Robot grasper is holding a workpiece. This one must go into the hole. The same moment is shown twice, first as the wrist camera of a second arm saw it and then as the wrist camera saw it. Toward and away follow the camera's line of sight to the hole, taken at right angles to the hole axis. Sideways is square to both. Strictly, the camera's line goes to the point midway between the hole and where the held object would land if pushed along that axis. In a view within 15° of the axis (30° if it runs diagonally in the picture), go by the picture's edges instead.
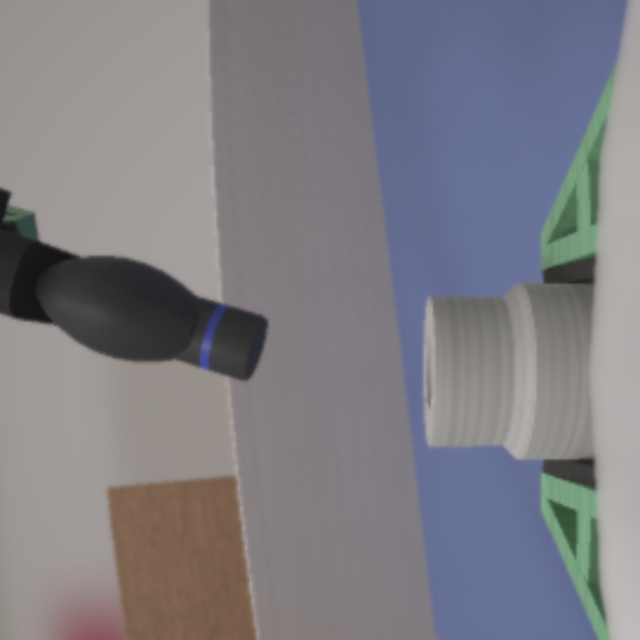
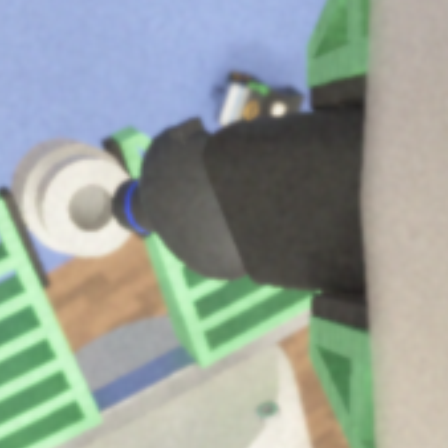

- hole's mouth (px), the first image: [428, 371]
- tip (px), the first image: [256, 349]
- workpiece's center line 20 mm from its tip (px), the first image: [92, 299]
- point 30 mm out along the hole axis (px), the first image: [142, 371]
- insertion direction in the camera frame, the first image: [1.00, 0.00, 0.03]
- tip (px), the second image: [133, 204]
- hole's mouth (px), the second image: [91, 208]
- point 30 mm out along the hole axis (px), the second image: [153, 249]
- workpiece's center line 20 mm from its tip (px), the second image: [224, 204]
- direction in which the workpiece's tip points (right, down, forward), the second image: [-0.54, -0.01, 0.84]
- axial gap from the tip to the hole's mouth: 18.1 mm
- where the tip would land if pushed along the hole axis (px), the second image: [98, 186]
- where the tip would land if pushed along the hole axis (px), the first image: [426, 349]

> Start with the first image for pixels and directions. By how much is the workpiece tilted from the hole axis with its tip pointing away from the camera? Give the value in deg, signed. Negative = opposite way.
-3

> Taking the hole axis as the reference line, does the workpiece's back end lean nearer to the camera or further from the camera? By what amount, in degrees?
3° further

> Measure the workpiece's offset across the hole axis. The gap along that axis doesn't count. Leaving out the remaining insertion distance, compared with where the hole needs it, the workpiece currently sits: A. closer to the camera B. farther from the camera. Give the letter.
B

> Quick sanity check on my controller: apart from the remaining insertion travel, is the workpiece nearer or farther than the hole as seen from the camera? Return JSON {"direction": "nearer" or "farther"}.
{"direction": "farther"}

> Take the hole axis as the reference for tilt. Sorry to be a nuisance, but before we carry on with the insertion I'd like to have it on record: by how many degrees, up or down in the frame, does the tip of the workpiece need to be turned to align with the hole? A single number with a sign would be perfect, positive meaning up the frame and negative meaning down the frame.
+17°

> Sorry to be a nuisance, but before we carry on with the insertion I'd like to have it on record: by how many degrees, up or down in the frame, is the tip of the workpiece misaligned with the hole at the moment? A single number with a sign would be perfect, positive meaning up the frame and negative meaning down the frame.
-17°
